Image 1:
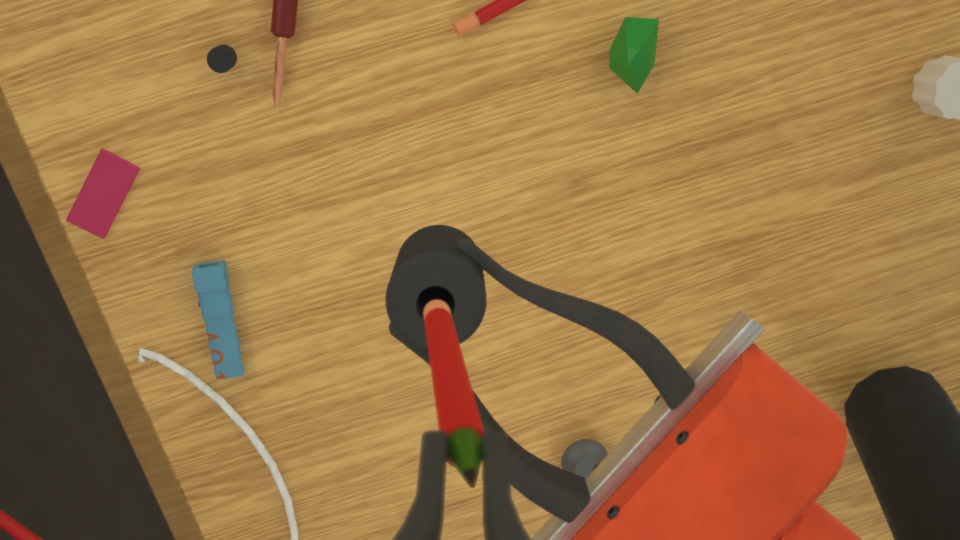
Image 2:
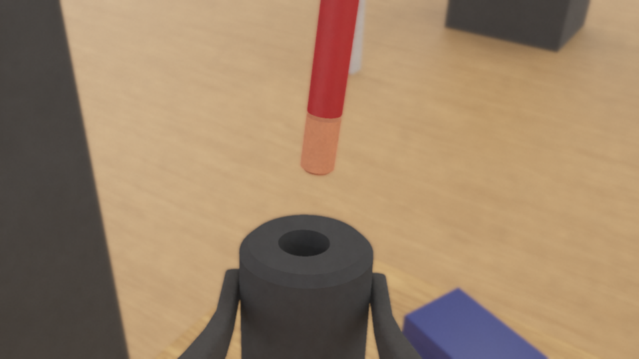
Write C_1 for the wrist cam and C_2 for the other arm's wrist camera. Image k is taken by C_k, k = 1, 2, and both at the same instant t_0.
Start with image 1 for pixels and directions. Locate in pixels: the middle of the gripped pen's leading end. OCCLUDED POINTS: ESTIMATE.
[436, 312]
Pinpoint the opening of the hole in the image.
[435, 305]
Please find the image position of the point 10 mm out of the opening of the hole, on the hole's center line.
[434, 312]
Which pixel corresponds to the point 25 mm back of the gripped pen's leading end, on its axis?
[440, 329]
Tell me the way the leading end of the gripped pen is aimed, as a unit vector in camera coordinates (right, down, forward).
[-0.08, -0.14, 0.99]
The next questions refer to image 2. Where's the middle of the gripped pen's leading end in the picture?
[316, 170]
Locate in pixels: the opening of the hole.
[304, 242]
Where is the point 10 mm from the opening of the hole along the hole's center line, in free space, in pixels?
[305, 205]
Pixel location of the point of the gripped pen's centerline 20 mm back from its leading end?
[328, 86]
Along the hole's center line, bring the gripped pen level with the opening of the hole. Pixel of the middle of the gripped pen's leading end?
[314, 240]
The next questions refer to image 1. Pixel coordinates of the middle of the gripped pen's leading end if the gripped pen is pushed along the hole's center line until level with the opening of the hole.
[437, 297]
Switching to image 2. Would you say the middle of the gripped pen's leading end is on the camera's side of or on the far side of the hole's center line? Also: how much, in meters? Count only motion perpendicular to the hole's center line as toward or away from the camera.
0.001 m to the far side
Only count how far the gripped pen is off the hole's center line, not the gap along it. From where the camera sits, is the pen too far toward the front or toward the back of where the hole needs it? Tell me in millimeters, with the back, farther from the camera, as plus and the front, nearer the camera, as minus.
+1 mm
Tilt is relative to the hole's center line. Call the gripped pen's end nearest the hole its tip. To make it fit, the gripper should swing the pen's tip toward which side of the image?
Right
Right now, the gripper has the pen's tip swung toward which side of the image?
Left
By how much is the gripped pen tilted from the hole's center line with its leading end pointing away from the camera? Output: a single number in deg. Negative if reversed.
0
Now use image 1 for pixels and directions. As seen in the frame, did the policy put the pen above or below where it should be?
Above
